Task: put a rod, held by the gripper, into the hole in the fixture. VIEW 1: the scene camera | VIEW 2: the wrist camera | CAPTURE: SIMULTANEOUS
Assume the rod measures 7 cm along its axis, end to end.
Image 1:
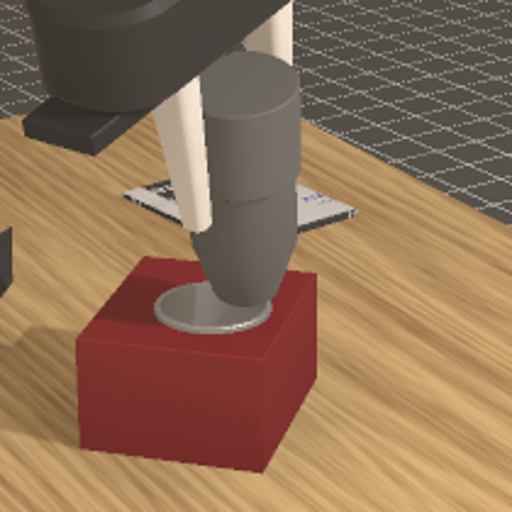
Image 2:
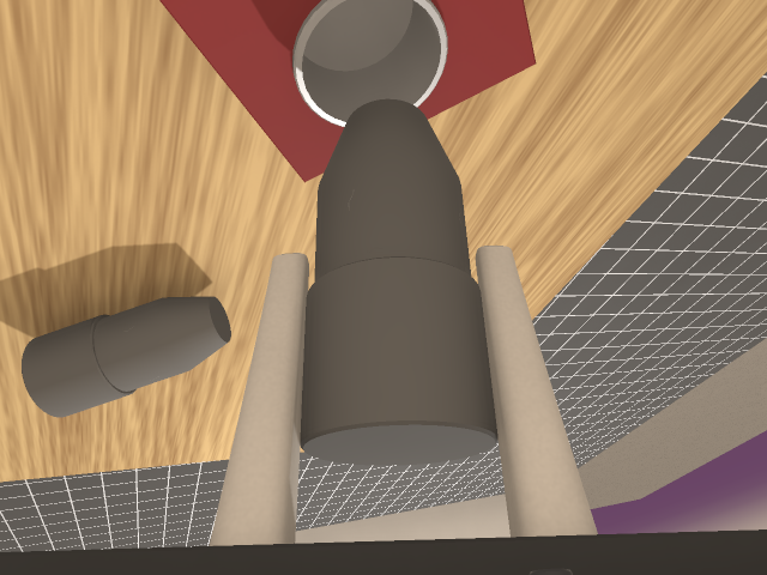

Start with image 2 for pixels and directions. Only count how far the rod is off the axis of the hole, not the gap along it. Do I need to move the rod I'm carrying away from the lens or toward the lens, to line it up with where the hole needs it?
I need to move it toward the lens.
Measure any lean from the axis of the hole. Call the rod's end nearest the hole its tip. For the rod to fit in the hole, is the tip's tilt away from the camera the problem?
No
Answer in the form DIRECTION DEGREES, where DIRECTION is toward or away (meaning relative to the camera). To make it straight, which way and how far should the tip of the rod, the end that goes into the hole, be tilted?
away 4
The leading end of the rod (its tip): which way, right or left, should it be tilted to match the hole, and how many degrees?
Left, 15°
